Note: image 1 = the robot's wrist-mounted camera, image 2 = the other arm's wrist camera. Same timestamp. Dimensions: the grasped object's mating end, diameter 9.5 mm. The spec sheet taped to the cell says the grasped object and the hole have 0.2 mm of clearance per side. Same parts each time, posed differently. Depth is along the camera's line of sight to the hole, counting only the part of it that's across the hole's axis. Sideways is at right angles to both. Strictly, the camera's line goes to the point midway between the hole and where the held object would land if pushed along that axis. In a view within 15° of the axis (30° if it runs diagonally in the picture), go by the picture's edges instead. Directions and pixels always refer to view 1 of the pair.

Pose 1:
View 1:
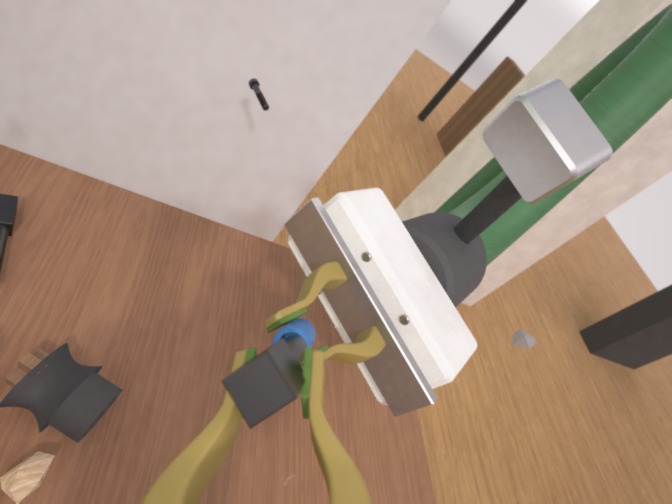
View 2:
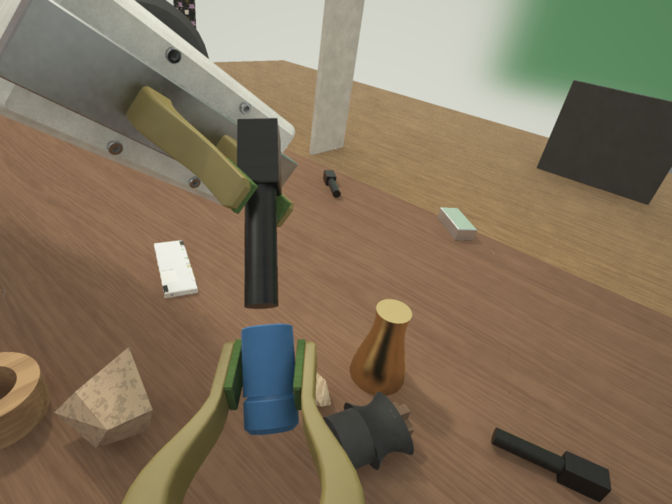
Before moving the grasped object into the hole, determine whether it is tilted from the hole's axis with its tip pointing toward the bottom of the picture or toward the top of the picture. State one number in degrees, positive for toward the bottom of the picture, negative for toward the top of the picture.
2
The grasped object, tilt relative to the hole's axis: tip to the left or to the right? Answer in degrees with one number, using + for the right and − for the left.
1
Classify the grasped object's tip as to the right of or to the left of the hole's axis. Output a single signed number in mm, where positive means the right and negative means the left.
2.0
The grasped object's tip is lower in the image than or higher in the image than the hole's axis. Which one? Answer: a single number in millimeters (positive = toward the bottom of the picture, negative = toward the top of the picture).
0.0
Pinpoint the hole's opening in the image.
[291, 345]
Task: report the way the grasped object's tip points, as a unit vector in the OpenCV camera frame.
[0.04, 0.08, 1.00]

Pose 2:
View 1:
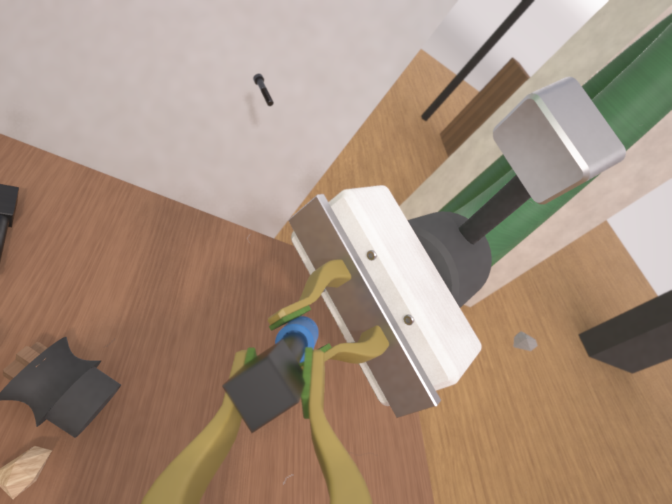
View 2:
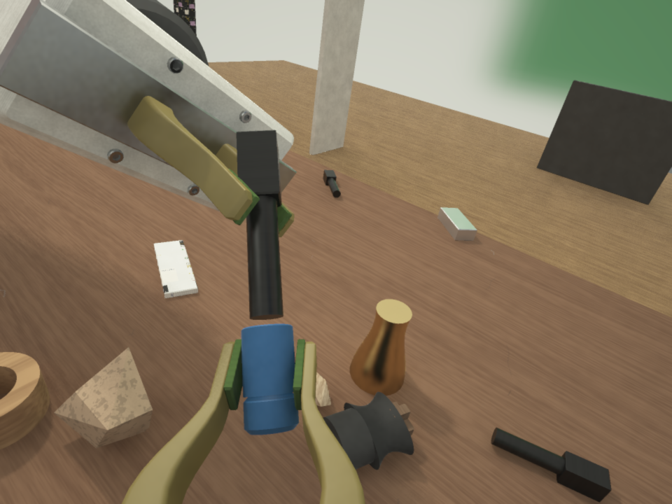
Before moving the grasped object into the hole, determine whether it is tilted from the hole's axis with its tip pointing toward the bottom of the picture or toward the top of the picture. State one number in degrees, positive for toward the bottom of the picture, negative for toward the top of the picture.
0
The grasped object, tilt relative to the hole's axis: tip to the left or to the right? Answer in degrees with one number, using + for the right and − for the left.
0
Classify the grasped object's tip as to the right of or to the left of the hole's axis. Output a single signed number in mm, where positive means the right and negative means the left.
0.0
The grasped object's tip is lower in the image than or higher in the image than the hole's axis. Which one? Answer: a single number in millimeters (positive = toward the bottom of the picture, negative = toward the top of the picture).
0.0
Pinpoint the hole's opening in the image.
[294, 343]
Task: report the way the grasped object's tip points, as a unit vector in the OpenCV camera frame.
[0.02, 0.04, 1.00]

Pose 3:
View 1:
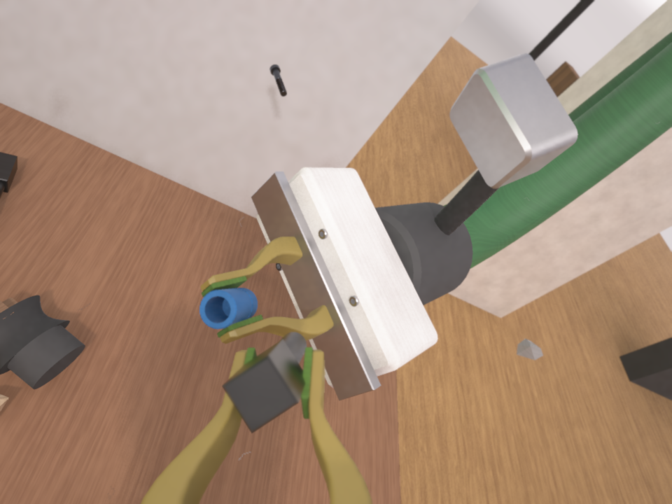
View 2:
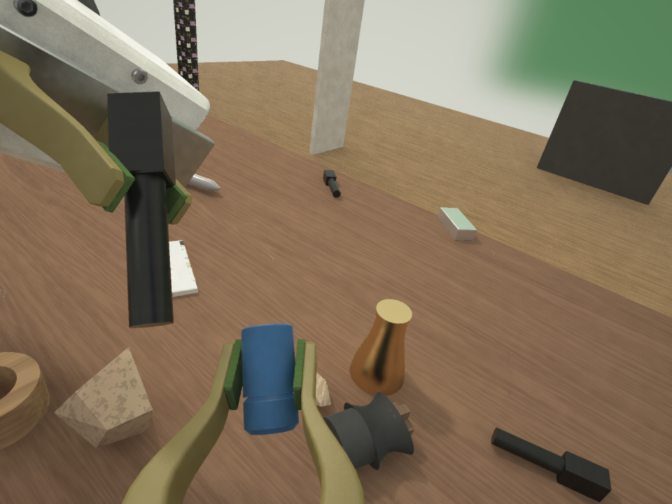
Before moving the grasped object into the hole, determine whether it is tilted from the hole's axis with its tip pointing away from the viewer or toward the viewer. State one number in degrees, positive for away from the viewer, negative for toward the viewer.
5
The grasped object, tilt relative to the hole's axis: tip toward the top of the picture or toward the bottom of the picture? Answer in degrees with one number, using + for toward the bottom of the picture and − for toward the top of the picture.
-2
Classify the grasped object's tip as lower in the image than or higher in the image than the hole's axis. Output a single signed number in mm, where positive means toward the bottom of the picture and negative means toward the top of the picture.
22.6
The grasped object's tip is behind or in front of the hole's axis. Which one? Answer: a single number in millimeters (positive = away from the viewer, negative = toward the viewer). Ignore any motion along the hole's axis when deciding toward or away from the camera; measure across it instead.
-21.3
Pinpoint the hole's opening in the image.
[217, 309]
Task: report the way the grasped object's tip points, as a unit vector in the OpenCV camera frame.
[0.02, 0.04, 1.00]

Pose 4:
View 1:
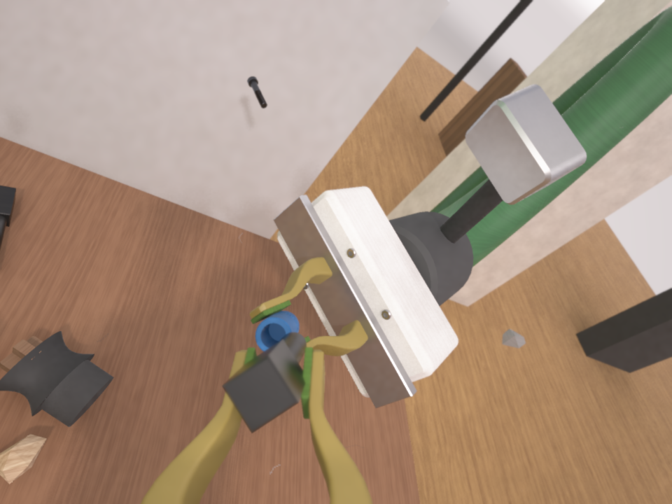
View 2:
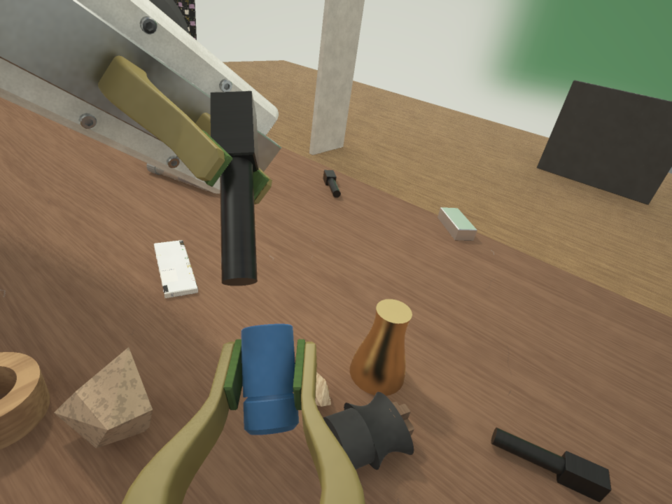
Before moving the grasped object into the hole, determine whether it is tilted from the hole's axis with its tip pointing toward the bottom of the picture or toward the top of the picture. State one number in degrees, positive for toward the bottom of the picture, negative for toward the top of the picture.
0
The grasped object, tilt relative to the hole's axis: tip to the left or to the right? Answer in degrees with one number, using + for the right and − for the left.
0
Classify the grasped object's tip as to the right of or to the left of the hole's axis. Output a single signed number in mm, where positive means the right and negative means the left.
9.2
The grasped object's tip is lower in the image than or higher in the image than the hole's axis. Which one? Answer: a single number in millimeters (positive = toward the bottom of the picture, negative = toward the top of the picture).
1.3
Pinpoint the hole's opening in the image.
[273, 336]
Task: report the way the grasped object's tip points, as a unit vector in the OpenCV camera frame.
[0.02, 0.04, 1.00]

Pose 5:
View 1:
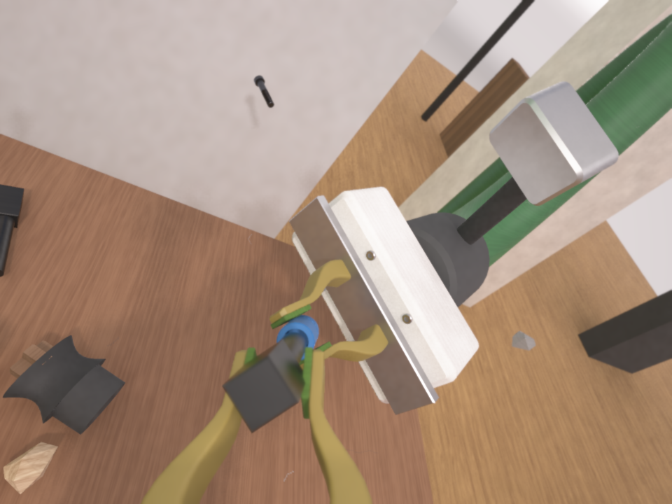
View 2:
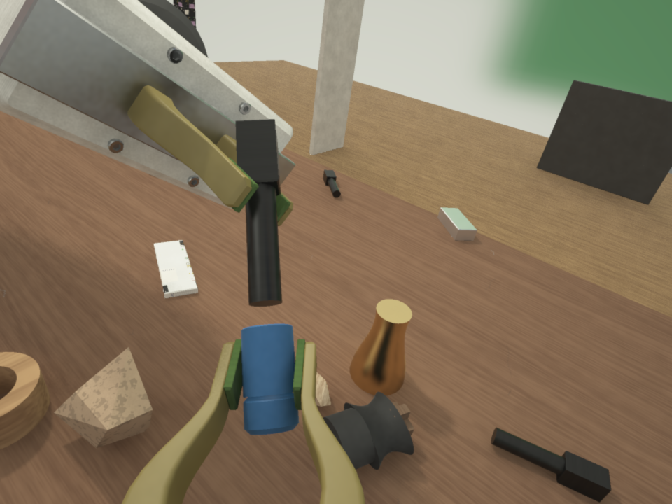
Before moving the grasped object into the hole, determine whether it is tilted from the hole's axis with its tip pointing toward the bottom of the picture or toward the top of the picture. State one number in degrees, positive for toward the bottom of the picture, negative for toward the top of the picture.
0
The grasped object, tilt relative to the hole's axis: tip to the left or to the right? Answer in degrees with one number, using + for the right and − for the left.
0
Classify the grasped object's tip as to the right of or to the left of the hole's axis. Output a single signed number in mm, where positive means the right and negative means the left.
0.1
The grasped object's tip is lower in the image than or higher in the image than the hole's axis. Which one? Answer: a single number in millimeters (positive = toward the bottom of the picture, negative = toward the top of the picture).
0.1
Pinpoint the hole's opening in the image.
[295, 341]
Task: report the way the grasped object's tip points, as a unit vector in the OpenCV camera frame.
[0.02, 0.04, 1.00]
